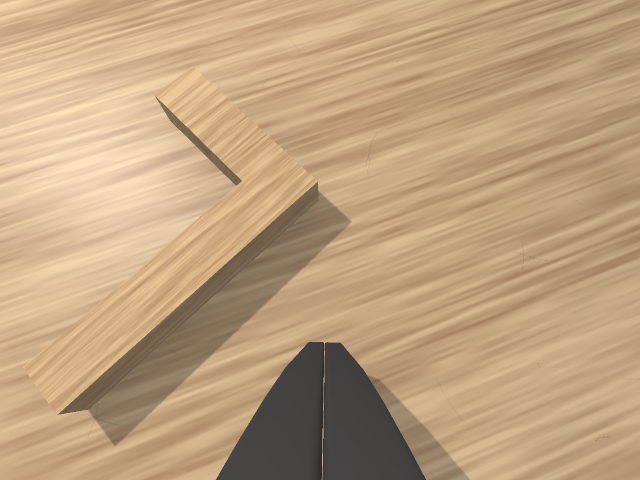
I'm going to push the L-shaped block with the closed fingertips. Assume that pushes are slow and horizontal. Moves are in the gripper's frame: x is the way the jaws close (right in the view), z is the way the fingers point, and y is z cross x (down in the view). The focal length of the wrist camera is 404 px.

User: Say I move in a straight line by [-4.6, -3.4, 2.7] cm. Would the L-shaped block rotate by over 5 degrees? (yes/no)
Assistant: no
